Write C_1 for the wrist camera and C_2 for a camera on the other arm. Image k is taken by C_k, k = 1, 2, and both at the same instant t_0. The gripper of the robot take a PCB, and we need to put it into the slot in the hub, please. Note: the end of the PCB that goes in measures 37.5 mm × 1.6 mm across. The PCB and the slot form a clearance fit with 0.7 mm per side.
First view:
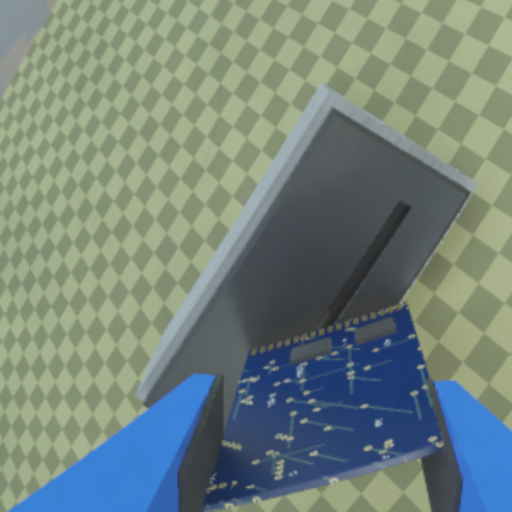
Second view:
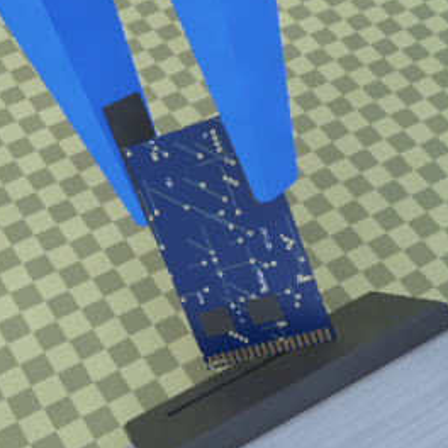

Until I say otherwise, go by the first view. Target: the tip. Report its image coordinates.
[328, 329]
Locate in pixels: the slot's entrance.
[358, 277]
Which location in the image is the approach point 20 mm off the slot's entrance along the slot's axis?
[366, 307]
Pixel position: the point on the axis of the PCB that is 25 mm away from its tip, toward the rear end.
[327, 373]
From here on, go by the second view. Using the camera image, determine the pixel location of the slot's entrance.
[229, 381]
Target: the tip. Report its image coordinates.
[270, 354]
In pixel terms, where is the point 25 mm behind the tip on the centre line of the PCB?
[239, 272]
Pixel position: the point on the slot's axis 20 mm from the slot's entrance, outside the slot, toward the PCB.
[202, 314]
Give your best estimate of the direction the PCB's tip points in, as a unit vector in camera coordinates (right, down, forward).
[0.36, 0.90, 0.26]
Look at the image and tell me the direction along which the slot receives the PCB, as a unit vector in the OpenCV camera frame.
[0.38, 0.90, 0.21]
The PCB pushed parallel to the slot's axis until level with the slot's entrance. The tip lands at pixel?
[271, 357]
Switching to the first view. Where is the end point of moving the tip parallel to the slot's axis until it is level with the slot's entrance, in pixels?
[328, 328]
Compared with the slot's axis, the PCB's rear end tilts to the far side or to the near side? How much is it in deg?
2° to the near side
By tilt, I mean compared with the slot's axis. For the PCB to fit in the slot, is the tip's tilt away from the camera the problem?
Yes
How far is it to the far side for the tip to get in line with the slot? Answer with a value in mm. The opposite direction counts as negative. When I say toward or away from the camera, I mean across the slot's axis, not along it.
-11.0
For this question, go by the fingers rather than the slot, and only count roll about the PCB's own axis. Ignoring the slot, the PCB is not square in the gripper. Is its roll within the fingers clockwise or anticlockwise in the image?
Anticlockwise
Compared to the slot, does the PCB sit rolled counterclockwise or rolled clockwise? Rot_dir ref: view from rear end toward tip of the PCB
clockwise
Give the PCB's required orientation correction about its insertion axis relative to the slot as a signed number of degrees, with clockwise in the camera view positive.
-39°
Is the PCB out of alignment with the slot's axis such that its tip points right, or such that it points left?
right
